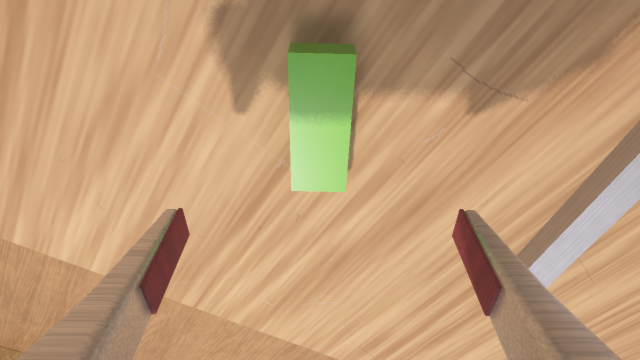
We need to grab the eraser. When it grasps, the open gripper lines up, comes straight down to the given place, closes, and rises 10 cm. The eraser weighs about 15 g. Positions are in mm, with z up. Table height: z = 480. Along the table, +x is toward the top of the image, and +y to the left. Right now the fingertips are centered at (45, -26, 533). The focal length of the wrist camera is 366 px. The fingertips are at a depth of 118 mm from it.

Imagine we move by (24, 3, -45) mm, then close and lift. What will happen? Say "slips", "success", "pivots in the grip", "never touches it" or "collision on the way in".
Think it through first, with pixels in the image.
Open fingertips: (199, 97) and (424, 98)
Their height above the table: 8 mm
Way in: clear.
The fingers overlap it by 5 mm from their tips.
Width at the pads: 23 mm
Once gripped, the pads press on it head-on.
Weight: about 15 g
Center of mass: (320, 123), 12 mm horizontally from the middle of where it's gripped
The pads can hold that.
Answer: success
